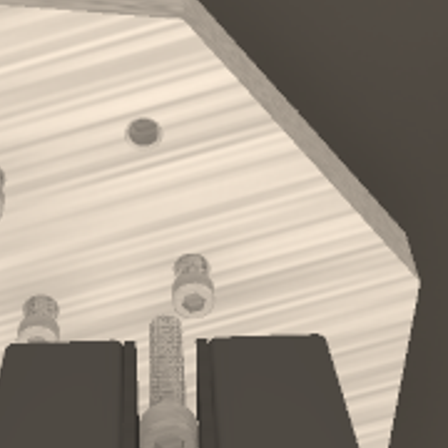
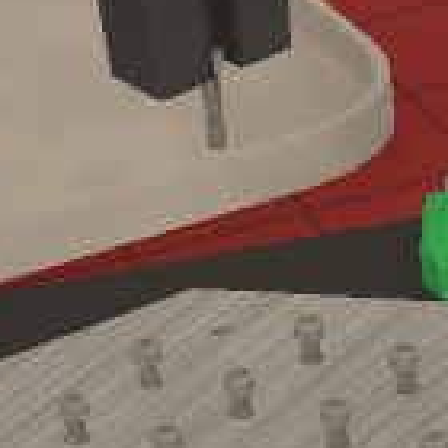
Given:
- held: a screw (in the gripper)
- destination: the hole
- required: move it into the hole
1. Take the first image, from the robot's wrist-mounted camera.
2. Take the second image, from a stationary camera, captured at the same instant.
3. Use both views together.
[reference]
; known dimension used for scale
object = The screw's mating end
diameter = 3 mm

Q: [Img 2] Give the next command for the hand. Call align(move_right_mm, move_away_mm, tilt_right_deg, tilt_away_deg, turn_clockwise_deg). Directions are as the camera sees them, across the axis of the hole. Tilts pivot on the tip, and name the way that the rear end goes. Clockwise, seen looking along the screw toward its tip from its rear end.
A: align(-2.8, 0.9, 0, 0, 0)
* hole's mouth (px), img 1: (143, 134)
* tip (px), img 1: (165, 326)
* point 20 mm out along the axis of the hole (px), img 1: (144, 231)
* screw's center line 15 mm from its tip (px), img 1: (168, 436)
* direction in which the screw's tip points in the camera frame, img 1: [-0.04, -0.42, 0.90]
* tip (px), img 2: (217, 146)
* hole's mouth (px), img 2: (220, 328)
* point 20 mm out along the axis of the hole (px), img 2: (207, 217)
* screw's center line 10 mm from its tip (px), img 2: (211, 88)
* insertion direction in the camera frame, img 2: [0.11, 0.92, 0.37]
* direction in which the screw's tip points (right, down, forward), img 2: [0.11, 0.92, 0.37]
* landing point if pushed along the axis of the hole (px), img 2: (237, 329)
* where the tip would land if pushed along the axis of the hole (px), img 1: (161, 152)
